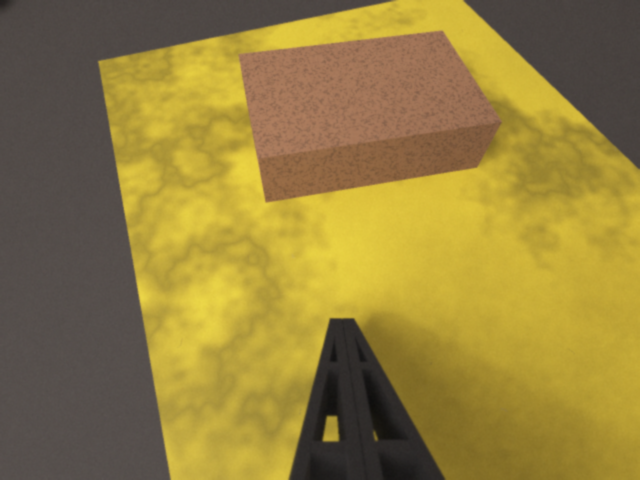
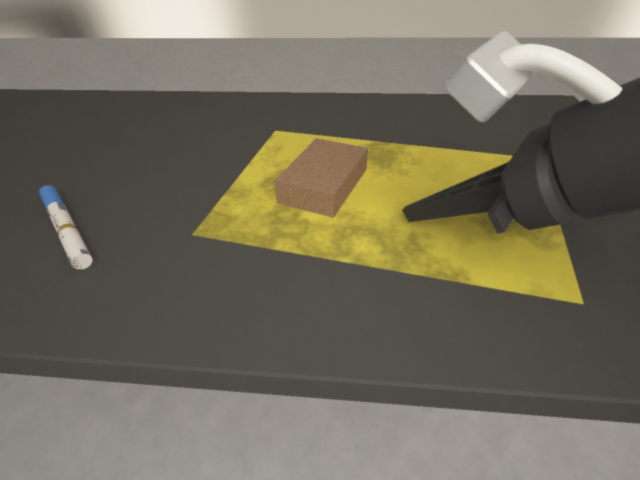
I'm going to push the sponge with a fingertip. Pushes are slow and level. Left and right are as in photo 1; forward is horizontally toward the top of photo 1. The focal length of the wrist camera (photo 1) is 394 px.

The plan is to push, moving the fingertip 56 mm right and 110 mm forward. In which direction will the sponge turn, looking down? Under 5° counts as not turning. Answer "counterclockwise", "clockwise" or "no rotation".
counterclockwise

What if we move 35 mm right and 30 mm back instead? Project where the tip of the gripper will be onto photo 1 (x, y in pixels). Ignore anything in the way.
(465, 441)

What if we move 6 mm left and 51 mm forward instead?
(321, 207)

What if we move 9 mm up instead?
(343, 327)
